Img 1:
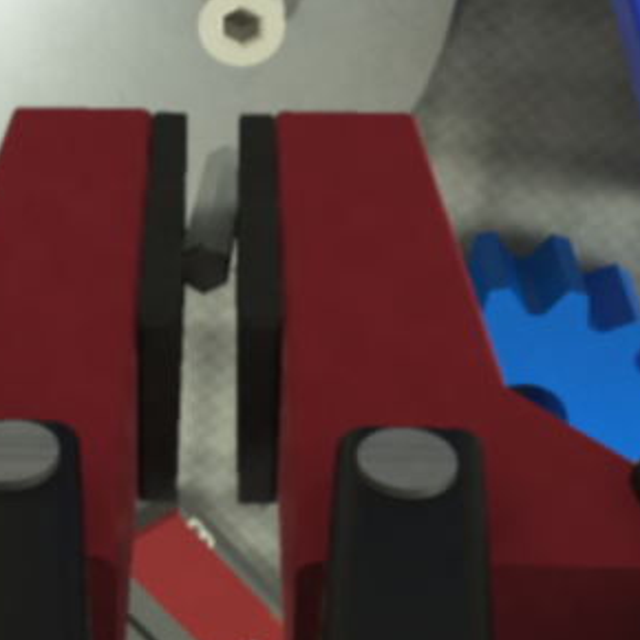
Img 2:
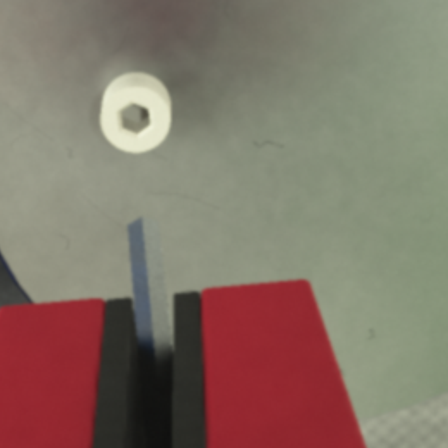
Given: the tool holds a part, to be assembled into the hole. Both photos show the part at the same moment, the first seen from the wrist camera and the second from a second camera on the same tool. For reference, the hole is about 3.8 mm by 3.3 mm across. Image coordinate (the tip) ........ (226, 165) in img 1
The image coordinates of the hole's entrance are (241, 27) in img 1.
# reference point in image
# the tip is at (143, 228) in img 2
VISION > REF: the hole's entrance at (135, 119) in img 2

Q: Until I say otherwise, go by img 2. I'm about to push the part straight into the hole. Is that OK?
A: Not yet. Swing the part's tail end 5.5° left and 15.6° to the near side, pivoting on its tip. Shift the part 1.5 mm left and 0.7 mm to the near side. Then slide it straight in.
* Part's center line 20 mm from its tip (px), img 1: (213, 228)
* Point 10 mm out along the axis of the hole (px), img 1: (242, 74)
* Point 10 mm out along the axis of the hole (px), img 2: (133, 151)
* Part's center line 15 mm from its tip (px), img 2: (154, 339)
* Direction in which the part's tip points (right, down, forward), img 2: [-0.06, -0.67, 0.74]
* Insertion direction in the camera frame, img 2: [0.02, -0.44, 0.90]
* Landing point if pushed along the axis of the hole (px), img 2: (148, 126)
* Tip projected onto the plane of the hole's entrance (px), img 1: (226, 17)
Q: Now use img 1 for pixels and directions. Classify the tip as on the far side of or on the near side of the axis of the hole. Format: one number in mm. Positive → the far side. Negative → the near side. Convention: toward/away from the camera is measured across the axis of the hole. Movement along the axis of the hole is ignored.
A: -1.0
